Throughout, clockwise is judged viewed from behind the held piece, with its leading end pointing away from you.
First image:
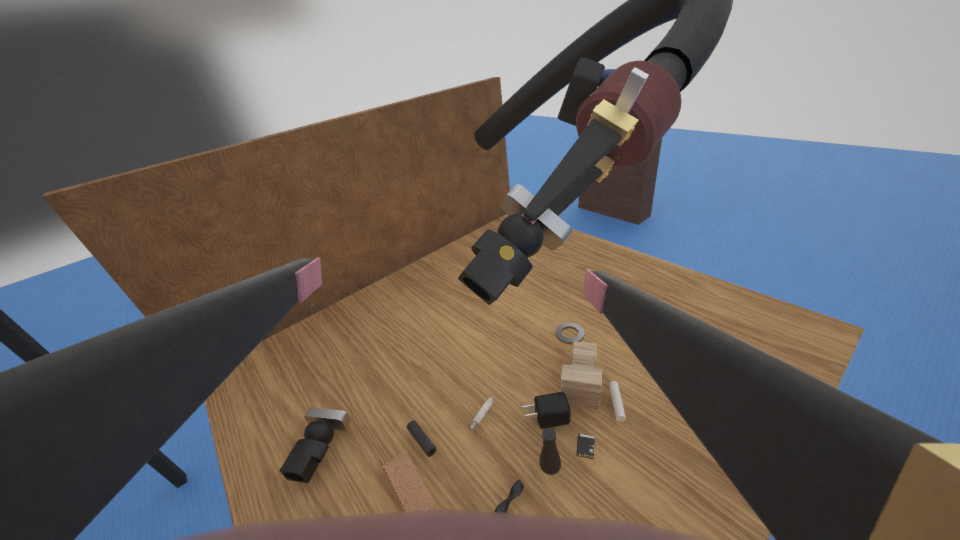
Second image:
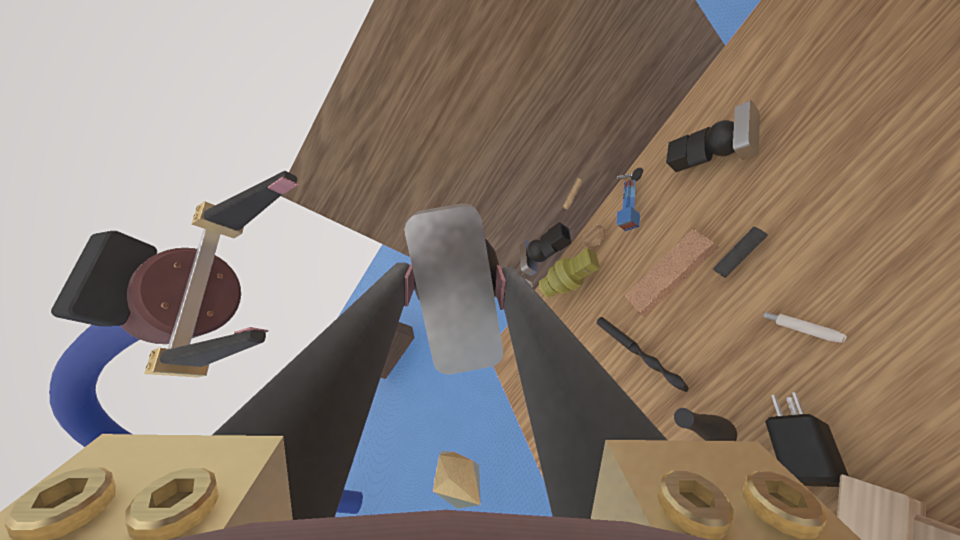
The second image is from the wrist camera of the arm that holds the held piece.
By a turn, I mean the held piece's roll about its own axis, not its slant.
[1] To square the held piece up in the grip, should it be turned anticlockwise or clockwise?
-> Clockwise

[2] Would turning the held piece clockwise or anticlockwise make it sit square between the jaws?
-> Clockwise
